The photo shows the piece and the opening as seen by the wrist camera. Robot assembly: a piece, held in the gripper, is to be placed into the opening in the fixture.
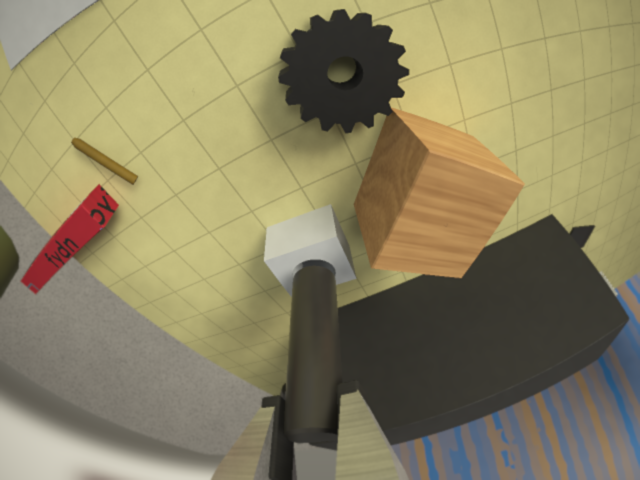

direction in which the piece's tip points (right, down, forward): [-0.01, -0.62, 0.79]

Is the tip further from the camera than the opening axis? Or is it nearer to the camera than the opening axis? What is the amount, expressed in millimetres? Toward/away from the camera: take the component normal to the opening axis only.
nearer, 5.6 mm

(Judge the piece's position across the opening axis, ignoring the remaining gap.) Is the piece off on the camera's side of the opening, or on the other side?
the camera's side
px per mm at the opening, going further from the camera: 1.4
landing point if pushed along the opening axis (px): (313, 266)
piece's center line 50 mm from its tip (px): (314, 378)
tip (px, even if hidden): (314, 279)
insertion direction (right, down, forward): [-0.07, -0.66, 0.75]

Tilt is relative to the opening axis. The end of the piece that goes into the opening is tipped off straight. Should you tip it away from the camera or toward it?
toward

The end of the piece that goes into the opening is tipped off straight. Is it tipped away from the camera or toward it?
away
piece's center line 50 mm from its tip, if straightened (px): (323, 381)

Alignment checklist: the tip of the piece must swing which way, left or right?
left

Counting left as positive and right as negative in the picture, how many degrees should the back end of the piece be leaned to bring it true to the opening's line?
-3°
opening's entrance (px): (313, 274)
